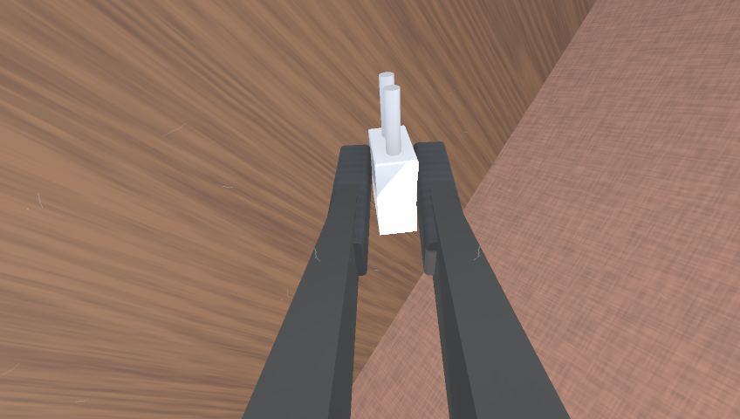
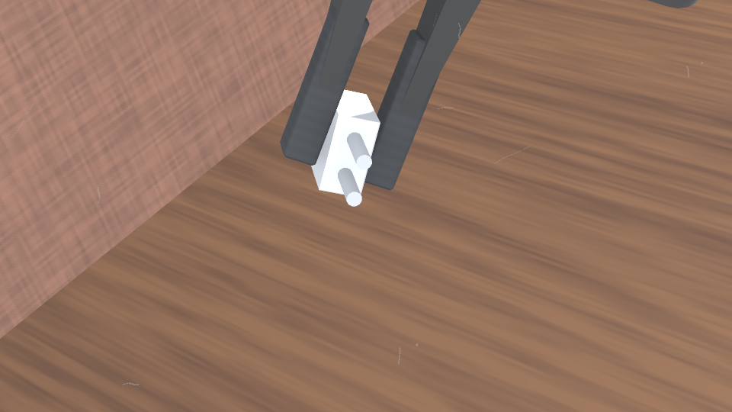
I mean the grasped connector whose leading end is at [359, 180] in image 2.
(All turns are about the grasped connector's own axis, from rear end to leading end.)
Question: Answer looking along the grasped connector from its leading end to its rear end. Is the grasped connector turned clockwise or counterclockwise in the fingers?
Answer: counterclockwise

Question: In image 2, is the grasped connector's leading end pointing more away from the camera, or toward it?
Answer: toward

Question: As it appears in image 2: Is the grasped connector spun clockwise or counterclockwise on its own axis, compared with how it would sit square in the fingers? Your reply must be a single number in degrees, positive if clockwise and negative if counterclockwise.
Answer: -7

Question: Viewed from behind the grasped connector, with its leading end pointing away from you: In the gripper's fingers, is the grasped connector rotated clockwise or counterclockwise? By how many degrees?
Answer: clockwise, 7 degrees

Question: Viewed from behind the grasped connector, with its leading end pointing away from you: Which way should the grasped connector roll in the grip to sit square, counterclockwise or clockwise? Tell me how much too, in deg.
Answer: counterclockwise, 7 degrees
